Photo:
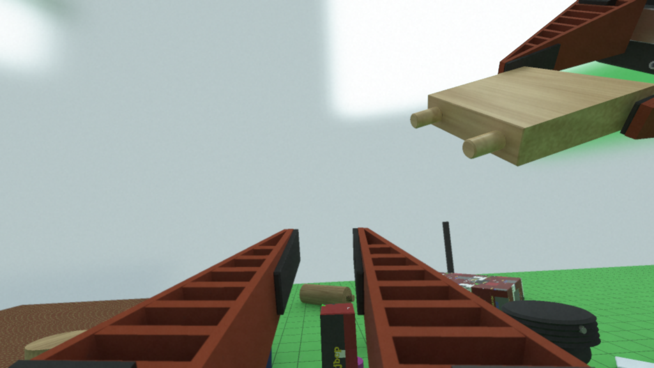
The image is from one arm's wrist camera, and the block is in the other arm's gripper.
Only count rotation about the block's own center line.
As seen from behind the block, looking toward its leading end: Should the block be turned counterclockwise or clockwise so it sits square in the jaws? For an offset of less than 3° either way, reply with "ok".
counterclockwise
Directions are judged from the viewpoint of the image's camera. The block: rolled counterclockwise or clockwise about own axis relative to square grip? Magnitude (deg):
counterclockwise, 7°
